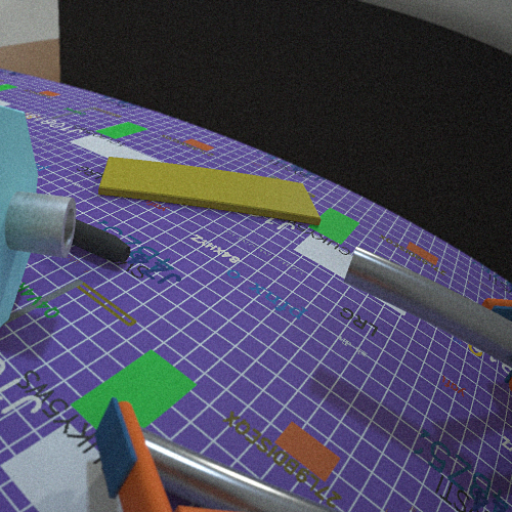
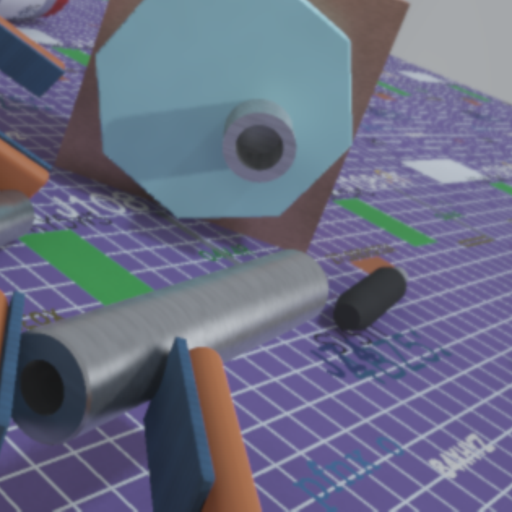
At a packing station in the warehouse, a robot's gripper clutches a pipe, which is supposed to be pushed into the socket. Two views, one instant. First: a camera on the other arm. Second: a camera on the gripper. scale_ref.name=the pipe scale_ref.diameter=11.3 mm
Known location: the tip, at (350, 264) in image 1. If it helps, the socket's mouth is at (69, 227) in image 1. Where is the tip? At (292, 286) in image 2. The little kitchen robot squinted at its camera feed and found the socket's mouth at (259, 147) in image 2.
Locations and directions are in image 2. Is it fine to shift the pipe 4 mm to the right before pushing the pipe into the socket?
Not yet. That move goes the wrong way. Tilt the pipe's tail end 25° to the right and 10° toward the bottom of the picture, pivoting on its tip. Move the pipe 4 mm to the left. Then push it straight in.
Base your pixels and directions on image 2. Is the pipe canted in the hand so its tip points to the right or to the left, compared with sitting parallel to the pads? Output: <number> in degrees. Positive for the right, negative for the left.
38
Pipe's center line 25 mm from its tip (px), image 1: (423, 298)
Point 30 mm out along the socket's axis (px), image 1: (172, 243)
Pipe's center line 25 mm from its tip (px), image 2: (220, 315)
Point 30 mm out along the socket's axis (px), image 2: (261, 183)
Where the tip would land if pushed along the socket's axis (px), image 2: (275, 147)
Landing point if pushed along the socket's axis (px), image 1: (72, 217)
